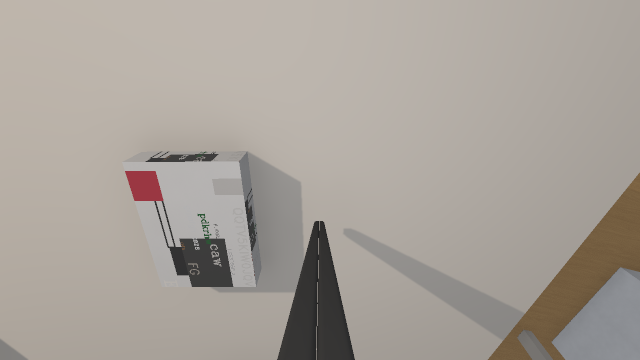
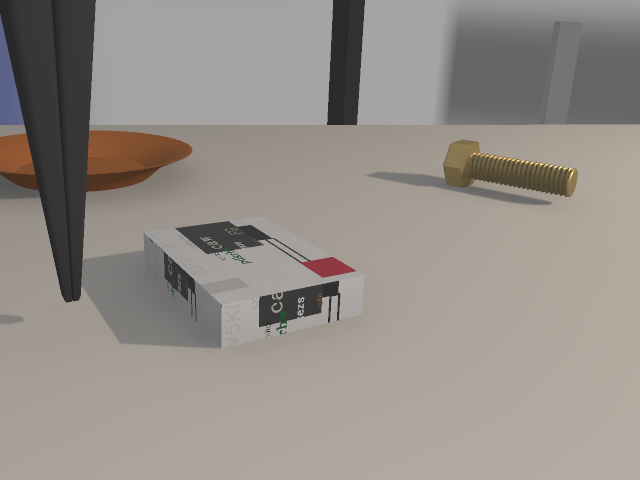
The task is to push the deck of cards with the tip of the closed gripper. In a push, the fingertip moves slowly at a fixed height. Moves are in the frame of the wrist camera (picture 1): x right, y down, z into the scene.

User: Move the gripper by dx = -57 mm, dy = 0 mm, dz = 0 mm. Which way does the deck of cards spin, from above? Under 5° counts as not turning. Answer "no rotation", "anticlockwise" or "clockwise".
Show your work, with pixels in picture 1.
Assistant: The push goes from [319, 224] to [223, 223].
In picture 1, it goes mostly left.
The center of mass is at [202, 223].
The push's line passes through the center of mass.
Pushing left, through the center of mass, slides it with almost no turn.
Answer: no rotation

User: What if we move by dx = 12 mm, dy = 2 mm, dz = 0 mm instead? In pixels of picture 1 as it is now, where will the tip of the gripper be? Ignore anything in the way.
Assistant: [339, 227]

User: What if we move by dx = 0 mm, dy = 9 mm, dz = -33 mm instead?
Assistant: [319, 255]

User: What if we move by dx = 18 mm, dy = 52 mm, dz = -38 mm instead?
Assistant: [358, 350]
